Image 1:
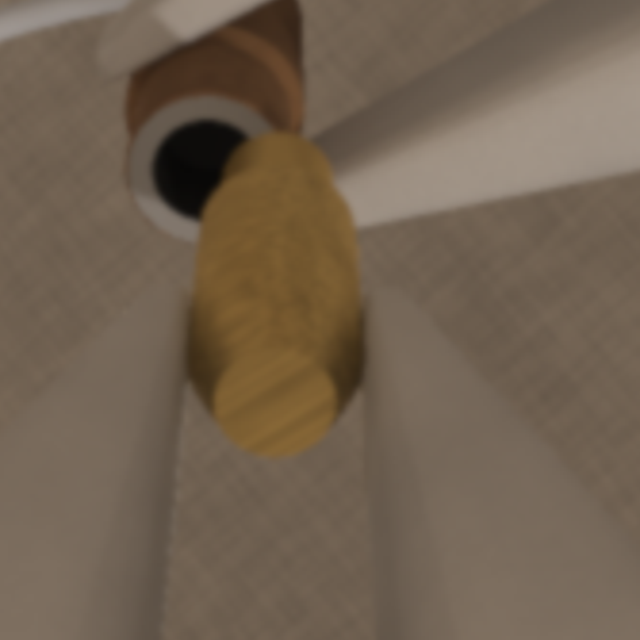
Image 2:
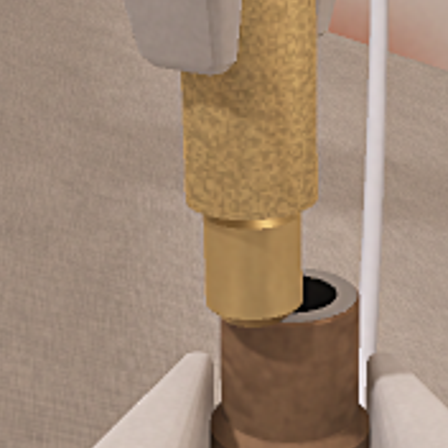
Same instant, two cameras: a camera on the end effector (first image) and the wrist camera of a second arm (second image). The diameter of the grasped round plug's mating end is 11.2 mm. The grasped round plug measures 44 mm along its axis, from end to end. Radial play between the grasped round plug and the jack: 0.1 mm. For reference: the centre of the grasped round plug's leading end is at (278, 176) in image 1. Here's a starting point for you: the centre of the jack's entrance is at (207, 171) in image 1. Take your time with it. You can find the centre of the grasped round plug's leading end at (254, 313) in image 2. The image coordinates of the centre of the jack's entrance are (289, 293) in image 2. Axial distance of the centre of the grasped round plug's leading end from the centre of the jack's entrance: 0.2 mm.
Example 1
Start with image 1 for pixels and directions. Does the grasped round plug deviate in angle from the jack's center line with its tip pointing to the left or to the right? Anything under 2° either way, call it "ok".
ok
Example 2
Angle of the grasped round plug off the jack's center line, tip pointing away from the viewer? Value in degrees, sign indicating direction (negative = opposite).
-1
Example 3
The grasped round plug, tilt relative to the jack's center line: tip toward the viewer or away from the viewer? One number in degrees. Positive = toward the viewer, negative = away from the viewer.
1
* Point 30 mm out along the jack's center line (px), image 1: (191, 308)
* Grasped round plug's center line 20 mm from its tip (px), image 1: (277, 266)
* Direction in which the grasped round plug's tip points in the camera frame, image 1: [-0.01, -0.29, 0.96]
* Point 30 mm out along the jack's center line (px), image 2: (289, 49)
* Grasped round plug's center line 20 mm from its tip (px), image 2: (250, 146)
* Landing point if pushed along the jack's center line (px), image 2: (254, 314)
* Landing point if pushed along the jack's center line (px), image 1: (278, 175)
